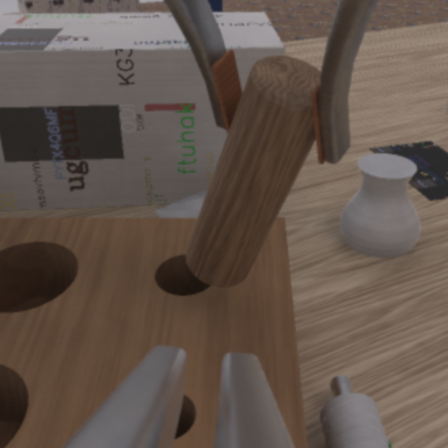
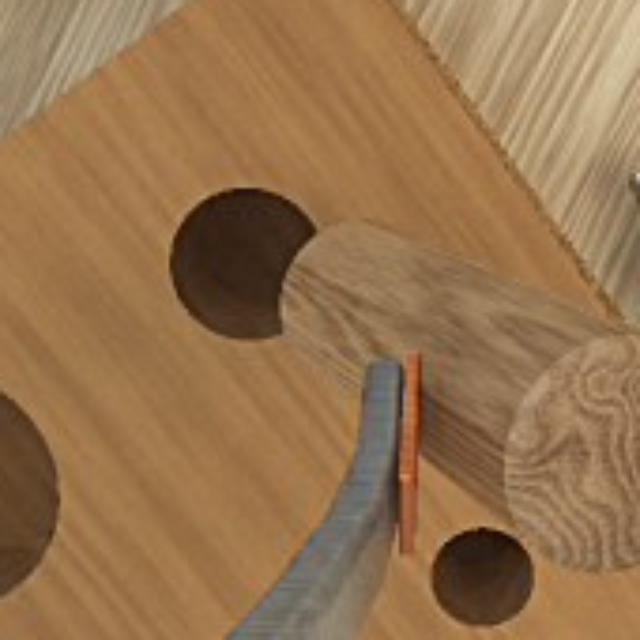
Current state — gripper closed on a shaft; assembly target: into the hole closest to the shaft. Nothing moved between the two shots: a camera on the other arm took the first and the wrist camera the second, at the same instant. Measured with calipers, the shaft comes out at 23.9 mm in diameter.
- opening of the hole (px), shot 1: (185, 274)
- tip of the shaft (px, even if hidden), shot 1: (217, 261)
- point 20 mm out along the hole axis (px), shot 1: (183, 233)
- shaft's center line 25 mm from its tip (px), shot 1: (236, 217)
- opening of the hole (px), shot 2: (247, 265)
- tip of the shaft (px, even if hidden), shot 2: (358, 299)
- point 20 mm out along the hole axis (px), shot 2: (231, 288)
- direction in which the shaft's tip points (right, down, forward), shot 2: [-0.37, -0.18, 0.91]
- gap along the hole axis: 17.0 mm
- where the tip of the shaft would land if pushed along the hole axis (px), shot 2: (363, 278)
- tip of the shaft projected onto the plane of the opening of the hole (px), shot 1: (218, 295)

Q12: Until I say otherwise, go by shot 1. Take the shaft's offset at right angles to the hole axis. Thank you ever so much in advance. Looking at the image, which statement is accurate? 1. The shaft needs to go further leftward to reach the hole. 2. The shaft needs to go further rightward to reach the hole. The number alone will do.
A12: 1

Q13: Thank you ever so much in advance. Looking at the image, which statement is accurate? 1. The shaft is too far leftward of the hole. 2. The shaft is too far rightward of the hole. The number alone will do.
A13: 2

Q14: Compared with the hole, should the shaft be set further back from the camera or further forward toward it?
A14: Further back

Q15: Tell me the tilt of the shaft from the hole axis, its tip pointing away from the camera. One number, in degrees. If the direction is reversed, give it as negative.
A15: 14

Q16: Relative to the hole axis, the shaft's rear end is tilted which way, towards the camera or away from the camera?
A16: towards

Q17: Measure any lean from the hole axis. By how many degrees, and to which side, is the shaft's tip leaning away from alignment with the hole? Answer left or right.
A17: 15 degrees, left

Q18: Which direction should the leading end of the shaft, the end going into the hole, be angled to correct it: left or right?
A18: right

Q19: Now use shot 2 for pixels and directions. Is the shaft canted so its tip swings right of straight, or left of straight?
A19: Left
